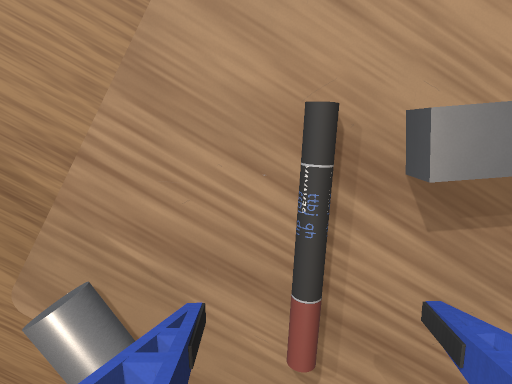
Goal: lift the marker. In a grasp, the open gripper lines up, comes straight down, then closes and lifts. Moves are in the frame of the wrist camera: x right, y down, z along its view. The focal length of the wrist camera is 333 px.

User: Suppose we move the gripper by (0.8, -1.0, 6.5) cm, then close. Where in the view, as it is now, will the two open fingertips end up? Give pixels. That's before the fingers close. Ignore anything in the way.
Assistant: (239, 246) and (373, 245)

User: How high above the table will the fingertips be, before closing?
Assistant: 0.8 cm

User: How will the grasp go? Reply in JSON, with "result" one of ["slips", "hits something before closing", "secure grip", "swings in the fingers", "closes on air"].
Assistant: {"result": "secure grip"}
